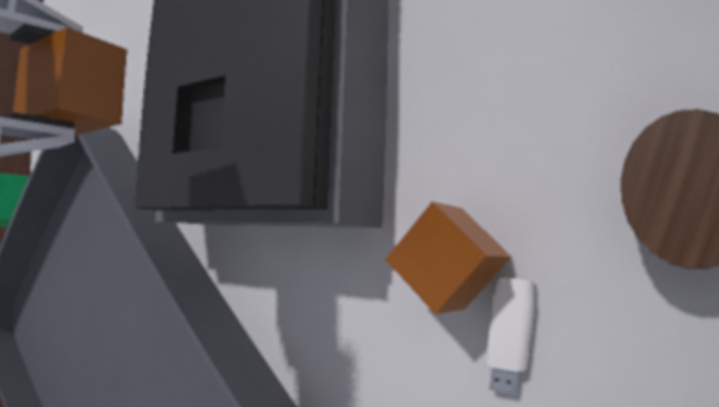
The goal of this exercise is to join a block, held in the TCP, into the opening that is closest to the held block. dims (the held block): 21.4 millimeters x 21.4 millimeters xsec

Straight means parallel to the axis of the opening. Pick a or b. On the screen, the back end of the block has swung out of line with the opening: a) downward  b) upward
b
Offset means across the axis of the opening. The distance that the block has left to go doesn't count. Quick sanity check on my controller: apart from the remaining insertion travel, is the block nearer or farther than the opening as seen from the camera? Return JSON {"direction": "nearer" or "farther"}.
{"direction": "nearer"}
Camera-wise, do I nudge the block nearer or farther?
farther
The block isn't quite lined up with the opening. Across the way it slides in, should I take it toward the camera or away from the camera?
away
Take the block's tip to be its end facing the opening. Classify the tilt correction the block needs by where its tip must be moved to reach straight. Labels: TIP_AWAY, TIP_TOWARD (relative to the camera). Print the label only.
TIP_TOWARD
